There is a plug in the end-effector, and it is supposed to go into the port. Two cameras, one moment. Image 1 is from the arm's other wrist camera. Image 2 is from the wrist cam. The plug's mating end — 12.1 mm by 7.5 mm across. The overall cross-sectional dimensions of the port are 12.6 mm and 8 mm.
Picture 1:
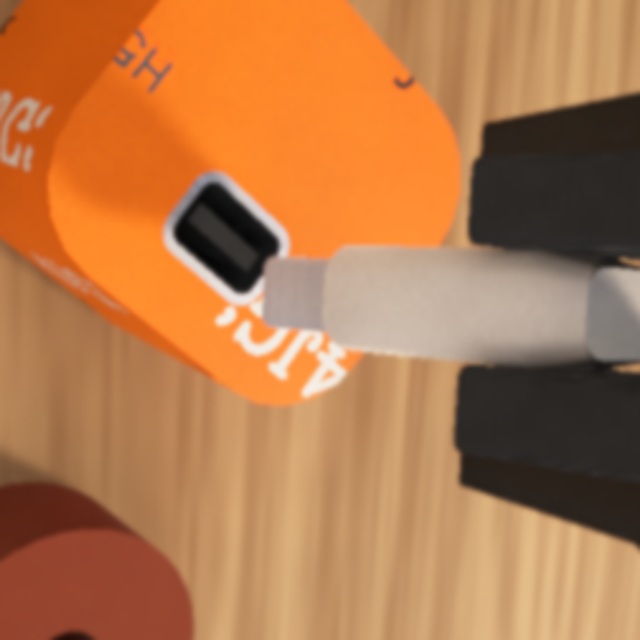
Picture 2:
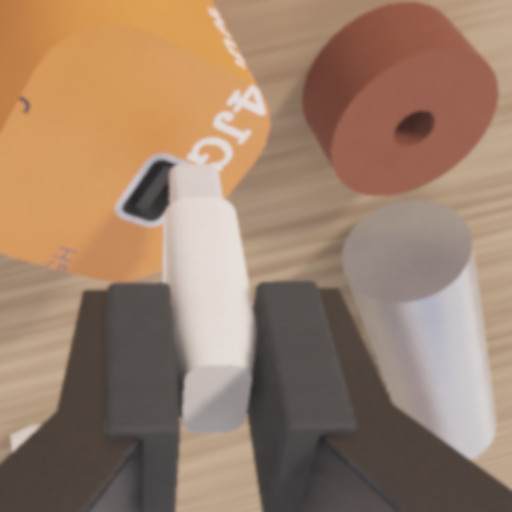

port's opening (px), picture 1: [228, 239]
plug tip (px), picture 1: [305, 294]
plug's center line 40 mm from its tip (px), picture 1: [613, 314]
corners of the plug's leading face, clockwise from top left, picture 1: [263, 255], [350, 262], [345, 331], [259, 327]
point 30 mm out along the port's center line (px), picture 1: [392, 303]
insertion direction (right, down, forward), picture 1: [-0.60, -0.25, 0.76]
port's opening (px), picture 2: [156, 191]
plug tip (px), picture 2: [192, 197]
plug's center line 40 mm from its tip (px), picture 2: [214, 388]
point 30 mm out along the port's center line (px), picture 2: [201, 326]
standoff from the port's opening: 8.4 mm
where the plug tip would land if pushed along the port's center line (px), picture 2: [179, 163]
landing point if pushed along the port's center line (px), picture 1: [264, 277]
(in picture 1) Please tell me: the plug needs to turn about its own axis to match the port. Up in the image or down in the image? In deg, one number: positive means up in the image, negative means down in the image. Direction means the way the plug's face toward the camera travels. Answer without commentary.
31
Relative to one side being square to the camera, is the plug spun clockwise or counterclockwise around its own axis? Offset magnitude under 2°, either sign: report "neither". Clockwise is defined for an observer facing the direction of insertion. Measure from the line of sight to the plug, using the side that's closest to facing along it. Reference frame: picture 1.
neither
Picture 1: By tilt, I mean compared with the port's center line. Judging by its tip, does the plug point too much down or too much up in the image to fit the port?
down
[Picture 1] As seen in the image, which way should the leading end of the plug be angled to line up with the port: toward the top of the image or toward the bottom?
top
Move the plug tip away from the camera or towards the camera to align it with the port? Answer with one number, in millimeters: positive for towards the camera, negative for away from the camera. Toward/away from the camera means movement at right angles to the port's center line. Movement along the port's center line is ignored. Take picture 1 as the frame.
6.2
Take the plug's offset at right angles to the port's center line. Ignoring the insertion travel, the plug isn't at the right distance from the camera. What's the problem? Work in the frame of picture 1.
It's too far from the camera.
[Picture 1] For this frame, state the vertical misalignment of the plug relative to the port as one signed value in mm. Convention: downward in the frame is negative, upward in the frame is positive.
-2.3 mm
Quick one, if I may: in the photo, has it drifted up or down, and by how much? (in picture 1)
Down, 2.3 mm
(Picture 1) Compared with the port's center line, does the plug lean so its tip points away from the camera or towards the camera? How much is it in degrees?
towards, 4°
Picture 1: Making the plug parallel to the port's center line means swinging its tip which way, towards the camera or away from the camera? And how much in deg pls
away, 4°
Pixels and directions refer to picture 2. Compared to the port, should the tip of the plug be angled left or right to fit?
Left.
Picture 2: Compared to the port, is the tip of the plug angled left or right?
Right.
